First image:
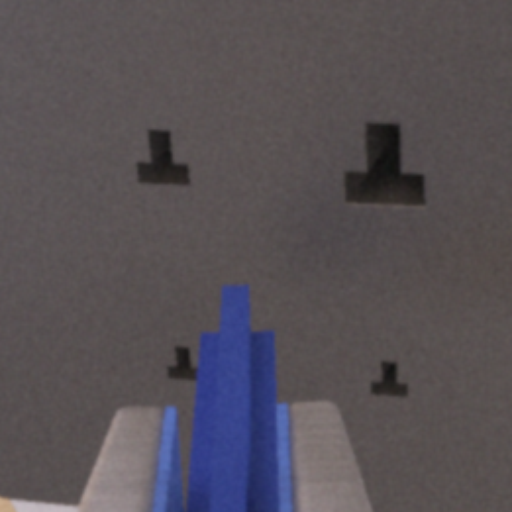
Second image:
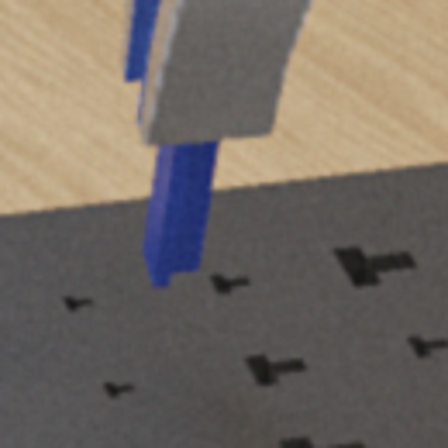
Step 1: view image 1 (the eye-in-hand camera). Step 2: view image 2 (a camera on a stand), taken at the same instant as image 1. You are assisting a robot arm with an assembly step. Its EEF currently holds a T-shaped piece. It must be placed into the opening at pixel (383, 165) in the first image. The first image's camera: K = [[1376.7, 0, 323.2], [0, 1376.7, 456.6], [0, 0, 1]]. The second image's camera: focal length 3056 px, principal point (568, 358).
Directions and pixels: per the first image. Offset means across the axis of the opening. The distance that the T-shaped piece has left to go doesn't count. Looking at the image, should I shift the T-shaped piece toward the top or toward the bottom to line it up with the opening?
Shift it toward the top of the image.
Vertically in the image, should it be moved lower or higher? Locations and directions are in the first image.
Higher
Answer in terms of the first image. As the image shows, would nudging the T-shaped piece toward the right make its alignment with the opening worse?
No
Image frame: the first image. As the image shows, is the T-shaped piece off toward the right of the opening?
No
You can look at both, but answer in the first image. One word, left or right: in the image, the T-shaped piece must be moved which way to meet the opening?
right
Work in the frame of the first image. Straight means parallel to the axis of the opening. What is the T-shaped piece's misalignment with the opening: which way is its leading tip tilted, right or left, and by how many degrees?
Left, 18 degrees
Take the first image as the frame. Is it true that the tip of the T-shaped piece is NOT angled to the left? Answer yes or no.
no
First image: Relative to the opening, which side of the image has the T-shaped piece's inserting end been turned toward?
Left
